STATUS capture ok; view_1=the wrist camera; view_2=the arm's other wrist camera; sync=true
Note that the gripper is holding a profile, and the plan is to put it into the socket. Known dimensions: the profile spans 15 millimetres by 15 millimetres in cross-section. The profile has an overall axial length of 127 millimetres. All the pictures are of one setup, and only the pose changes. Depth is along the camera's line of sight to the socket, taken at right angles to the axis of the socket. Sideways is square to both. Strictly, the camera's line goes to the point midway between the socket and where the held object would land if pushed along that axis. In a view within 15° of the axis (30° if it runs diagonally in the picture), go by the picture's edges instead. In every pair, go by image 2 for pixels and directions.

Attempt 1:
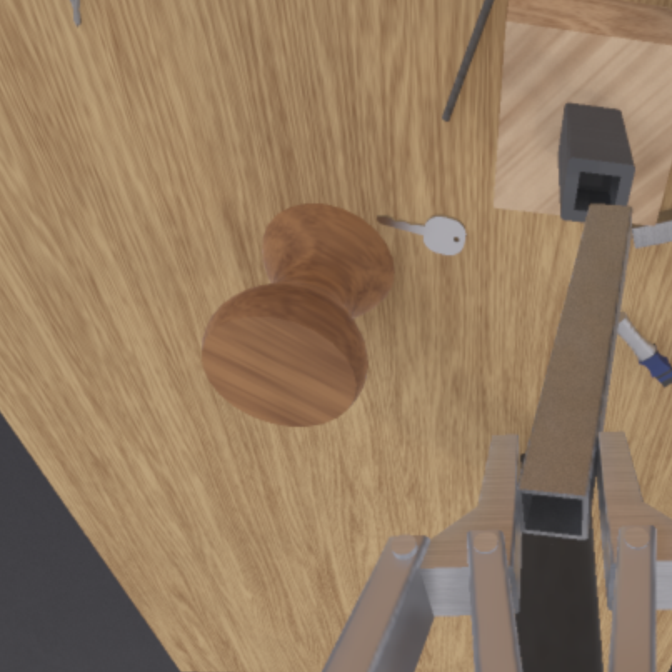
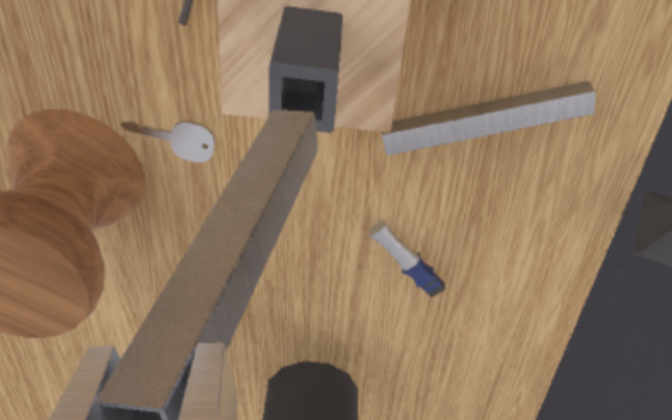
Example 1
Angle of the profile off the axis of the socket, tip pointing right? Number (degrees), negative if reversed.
+9.9
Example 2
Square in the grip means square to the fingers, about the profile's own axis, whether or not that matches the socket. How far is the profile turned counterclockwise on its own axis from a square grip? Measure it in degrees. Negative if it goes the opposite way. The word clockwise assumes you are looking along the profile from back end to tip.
-0.1
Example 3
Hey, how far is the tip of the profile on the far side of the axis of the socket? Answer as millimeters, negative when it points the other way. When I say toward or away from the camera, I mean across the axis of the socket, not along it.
-9.7
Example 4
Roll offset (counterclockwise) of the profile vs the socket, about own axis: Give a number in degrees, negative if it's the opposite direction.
+8.8
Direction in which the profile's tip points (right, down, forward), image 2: [0.15, -0.68, 0.72]

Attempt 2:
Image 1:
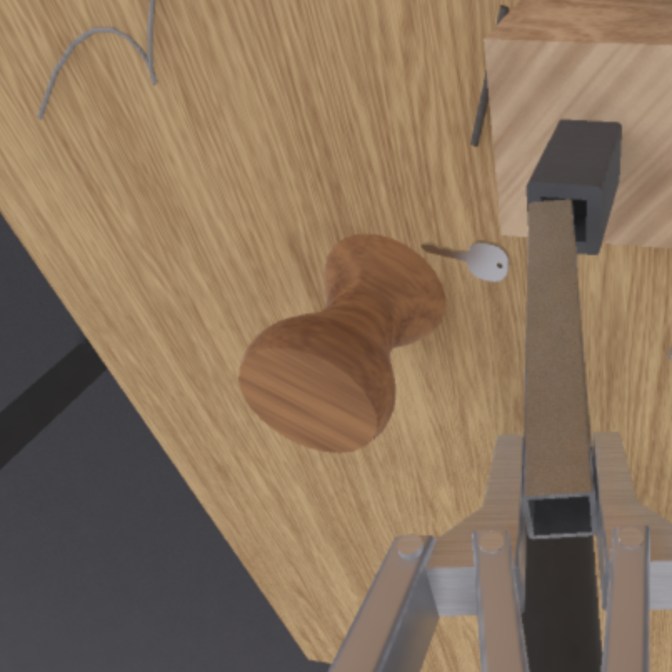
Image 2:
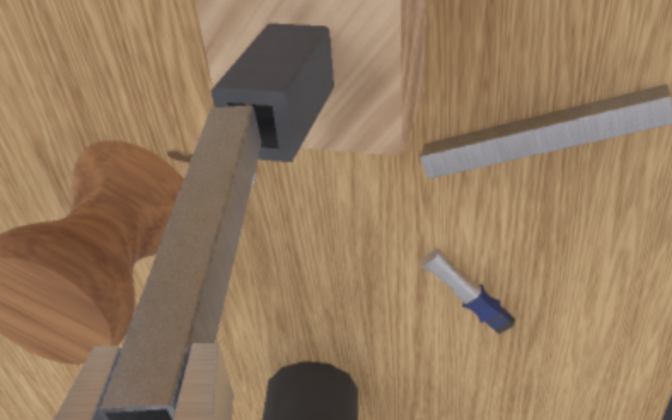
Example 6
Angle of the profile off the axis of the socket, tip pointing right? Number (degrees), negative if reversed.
-9.4
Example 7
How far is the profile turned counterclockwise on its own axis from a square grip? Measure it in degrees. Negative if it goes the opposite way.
+3.1
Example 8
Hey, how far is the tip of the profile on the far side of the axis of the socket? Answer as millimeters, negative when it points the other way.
-1.5
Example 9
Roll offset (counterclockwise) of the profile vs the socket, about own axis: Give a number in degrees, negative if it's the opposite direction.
+3.1
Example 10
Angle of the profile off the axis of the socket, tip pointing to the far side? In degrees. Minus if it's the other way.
+7.7
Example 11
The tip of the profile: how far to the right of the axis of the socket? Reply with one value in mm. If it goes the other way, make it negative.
-4.5
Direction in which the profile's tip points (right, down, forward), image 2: [-0.02, -0.69, 0.72]
